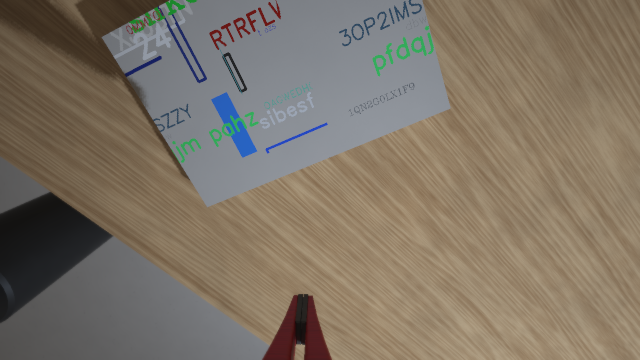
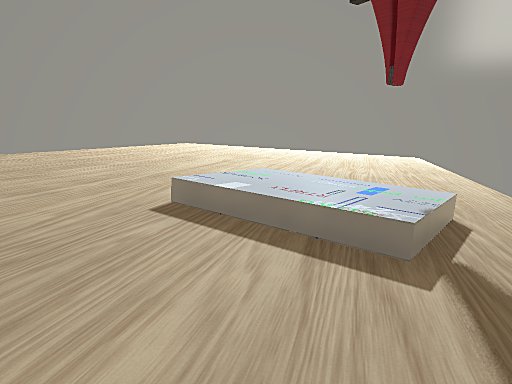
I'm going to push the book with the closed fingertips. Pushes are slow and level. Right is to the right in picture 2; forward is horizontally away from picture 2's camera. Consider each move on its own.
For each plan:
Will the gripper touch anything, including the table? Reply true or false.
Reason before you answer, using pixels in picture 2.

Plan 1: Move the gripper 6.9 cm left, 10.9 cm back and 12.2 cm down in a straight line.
Path of the gripper's tip: (394, 85) to (336, 239)
Height above the table: 11.1 cm to -1.1 cm
After 13.1 cm, a finger hits the book at (348, 190).
Answer: true

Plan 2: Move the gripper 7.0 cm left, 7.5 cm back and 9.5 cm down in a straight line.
Path of the gripper's tip: (394, 85) to (329, 194)
Height above the table: 11.1 cm to 1.5 cm
After 13.2 cm, a finger hits the book at (326, 187).
Answer: true
